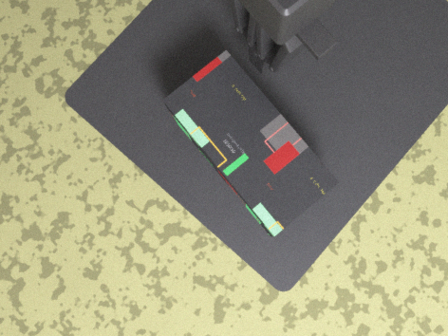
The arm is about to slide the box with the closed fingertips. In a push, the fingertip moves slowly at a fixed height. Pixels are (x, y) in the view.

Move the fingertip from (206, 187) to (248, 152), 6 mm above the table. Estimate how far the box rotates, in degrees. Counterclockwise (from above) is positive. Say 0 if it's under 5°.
0
